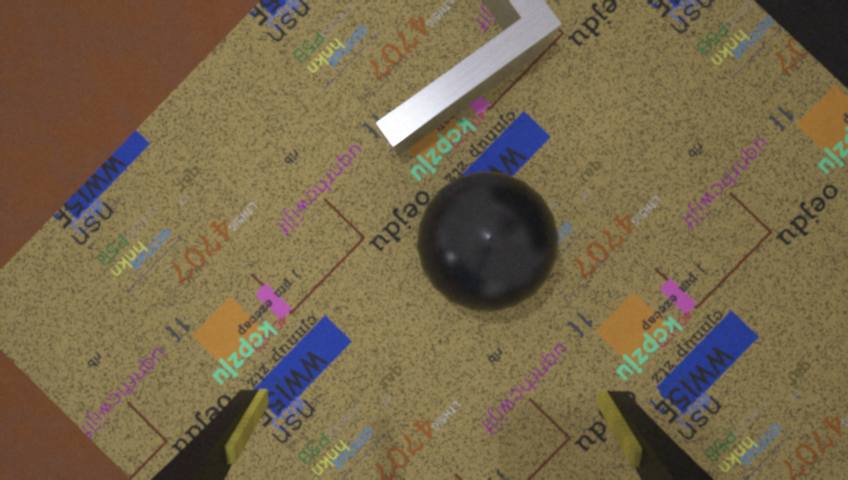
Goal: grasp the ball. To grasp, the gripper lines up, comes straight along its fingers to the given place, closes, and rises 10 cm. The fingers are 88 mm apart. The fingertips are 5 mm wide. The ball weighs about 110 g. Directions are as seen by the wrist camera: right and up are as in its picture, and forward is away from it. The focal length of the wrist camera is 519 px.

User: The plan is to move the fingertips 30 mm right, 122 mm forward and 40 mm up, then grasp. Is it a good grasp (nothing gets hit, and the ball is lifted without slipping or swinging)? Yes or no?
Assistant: Yes

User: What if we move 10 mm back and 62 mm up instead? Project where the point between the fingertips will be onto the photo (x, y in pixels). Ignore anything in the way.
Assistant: (432, 159)

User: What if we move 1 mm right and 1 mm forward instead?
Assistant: (435, 394)

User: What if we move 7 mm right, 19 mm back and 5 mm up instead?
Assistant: (464, 398)

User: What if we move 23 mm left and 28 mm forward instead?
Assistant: (360, 370)

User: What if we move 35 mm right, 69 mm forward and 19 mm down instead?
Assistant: (517, 391)

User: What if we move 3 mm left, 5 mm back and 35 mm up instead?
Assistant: (421, 264)

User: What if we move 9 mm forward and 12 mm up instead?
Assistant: (431, 346)
